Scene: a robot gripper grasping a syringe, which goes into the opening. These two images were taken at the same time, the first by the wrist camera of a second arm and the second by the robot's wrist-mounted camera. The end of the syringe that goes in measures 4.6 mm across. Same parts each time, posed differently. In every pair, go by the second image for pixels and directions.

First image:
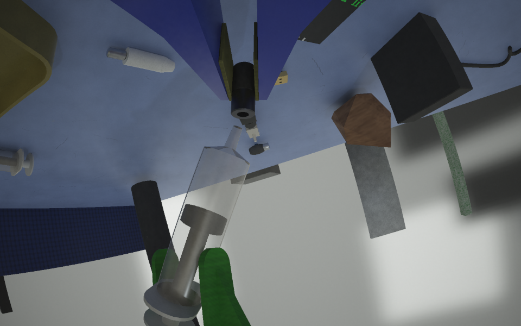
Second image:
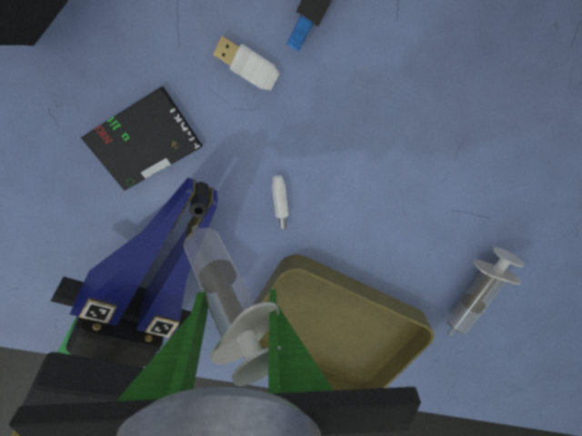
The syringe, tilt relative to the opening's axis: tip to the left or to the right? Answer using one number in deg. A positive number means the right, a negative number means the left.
-21
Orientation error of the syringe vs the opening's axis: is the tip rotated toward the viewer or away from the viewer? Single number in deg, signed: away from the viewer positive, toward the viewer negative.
0
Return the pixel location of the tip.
(195,227)
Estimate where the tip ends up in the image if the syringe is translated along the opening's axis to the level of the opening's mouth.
(196,218)

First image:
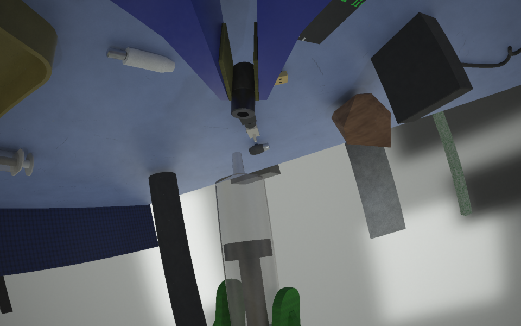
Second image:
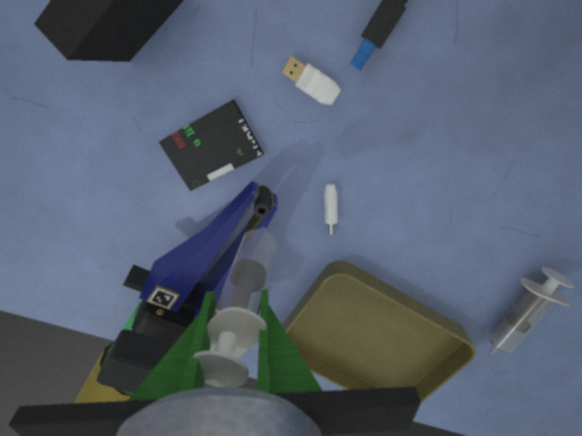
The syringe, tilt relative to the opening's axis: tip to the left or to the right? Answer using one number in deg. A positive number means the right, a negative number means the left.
+10
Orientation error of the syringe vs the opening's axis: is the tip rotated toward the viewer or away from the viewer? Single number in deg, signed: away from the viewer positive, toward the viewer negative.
-2
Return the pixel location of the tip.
(263,229)
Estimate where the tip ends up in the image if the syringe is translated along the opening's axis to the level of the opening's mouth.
(264,213)

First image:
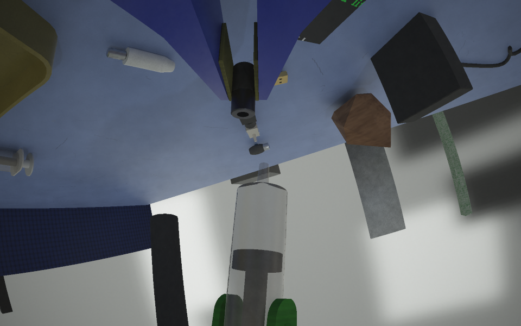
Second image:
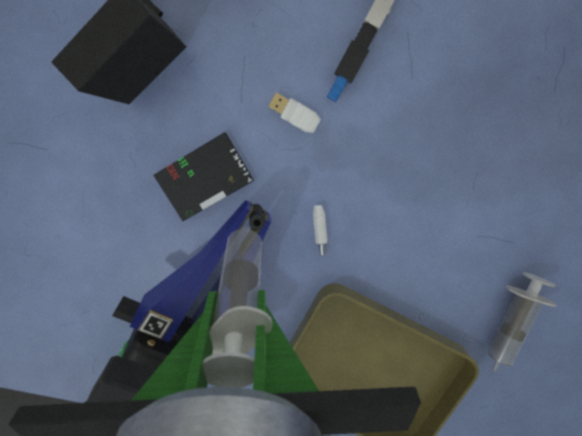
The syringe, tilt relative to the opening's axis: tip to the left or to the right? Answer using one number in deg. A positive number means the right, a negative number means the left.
+5
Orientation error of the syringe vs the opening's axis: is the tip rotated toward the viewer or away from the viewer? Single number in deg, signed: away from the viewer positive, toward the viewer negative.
-14
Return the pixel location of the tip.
(246,229)
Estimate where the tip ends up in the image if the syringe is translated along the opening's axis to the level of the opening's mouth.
(245,215)

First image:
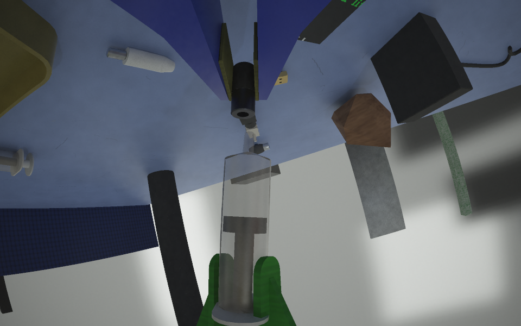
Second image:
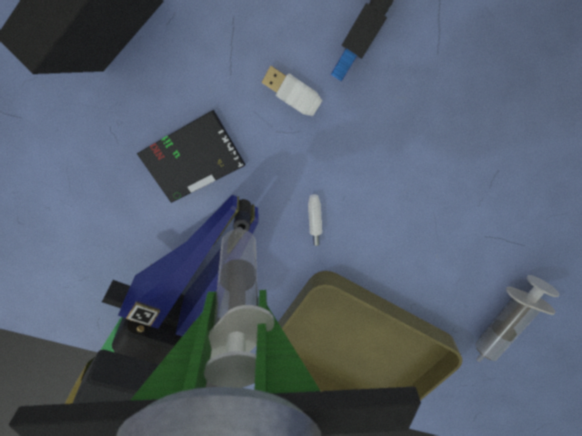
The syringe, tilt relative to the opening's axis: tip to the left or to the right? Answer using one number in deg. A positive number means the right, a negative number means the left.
-3
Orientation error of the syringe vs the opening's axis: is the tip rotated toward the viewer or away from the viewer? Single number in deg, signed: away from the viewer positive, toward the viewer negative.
+1
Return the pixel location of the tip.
(239,229)
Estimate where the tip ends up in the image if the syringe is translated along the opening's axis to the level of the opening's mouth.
(239,222)
